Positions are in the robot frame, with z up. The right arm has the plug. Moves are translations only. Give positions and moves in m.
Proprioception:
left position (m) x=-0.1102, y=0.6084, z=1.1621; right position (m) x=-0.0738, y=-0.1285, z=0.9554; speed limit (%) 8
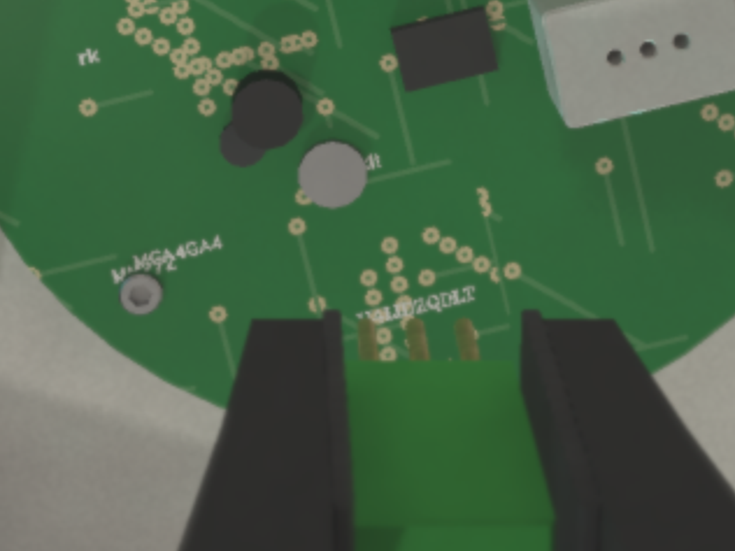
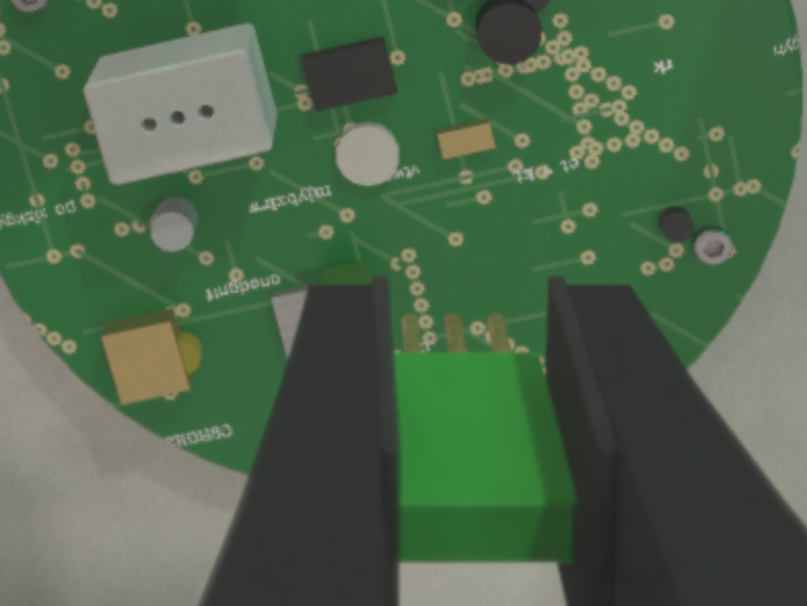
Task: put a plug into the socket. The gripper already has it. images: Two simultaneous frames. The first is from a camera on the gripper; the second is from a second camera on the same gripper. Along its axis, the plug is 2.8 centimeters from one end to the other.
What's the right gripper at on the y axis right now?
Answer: -0.1285 m
